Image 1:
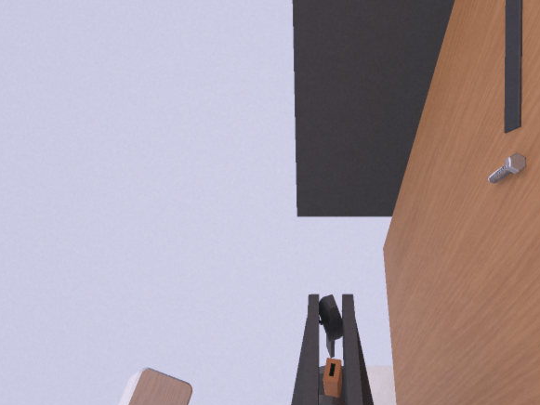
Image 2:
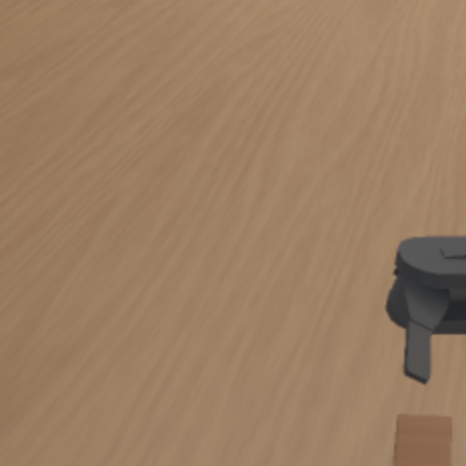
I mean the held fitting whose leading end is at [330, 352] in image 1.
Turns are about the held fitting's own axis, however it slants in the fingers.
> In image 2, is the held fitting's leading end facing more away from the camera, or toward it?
Toward
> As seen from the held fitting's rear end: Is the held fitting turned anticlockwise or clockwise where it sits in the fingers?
Anticlockwise
